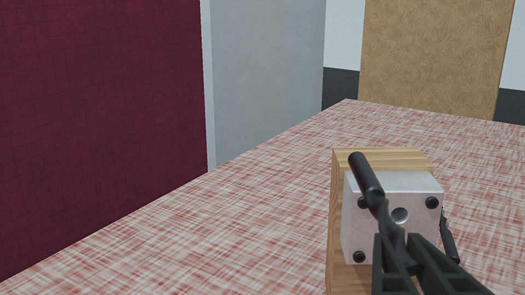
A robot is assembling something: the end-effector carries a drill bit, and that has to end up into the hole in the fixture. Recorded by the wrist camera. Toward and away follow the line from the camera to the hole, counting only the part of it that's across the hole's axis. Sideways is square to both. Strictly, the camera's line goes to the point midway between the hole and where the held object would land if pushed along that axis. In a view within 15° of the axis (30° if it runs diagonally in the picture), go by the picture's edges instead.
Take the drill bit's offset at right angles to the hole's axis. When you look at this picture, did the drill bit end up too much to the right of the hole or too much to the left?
left

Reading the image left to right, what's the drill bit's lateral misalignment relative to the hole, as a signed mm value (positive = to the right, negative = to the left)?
-5.6 mm

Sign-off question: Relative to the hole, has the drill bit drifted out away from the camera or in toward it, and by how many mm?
In toward the camera, 39.3 mm

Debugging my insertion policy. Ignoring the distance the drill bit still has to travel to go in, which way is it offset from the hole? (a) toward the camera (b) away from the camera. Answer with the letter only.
a
